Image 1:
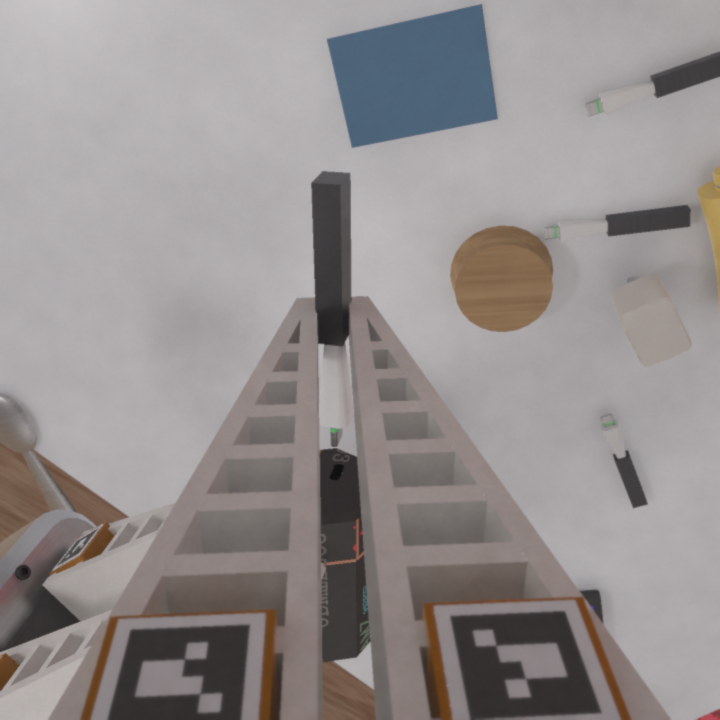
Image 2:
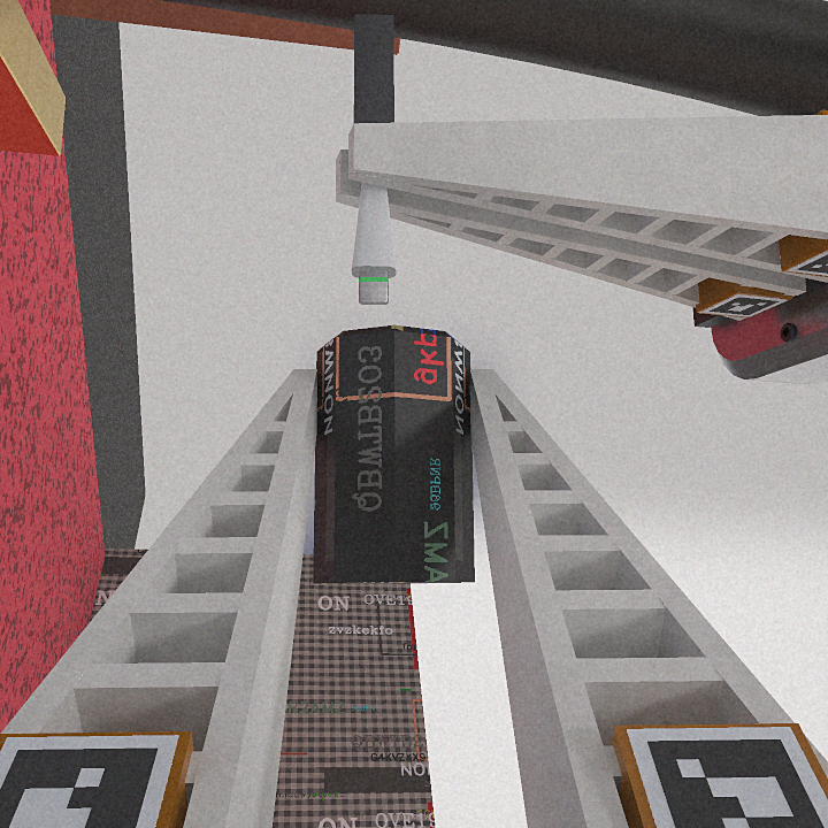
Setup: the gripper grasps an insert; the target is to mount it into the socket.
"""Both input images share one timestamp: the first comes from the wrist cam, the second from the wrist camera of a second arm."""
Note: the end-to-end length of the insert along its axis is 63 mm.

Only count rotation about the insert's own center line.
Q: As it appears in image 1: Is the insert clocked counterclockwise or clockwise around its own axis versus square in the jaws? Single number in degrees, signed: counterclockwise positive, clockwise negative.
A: -15.9
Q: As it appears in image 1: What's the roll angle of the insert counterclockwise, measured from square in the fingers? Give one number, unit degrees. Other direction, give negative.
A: -15.9
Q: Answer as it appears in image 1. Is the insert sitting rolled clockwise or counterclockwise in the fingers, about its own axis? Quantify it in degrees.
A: clockwise, 15.9°
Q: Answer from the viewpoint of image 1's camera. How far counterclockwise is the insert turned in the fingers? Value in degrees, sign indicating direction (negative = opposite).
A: -15.9
